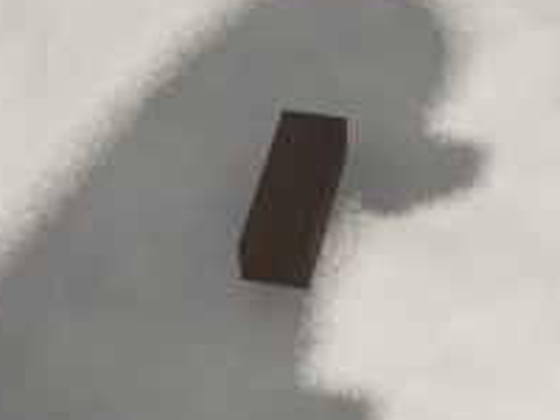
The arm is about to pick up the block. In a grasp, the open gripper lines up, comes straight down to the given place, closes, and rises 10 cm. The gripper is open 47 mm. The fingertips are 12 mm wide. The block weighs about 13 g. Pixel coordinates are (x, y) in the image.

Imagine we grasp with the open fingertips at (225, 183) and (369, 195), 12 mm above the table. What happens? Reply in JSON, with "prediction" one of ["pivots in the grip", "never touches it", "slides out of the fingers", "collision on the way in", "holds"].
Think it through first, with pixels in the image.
Way in: clear.
The fingers overlap it by 5 mm from their tips.
Width at the pads: 22 mm
Once gripped, the pads press on it head-on.
Weight: about 13 g
Center of mass: (295, 196), 0 mm horizontally from the middle of where it's gripped
The pads can hold that.
Answer: {"prediction": "holds"}
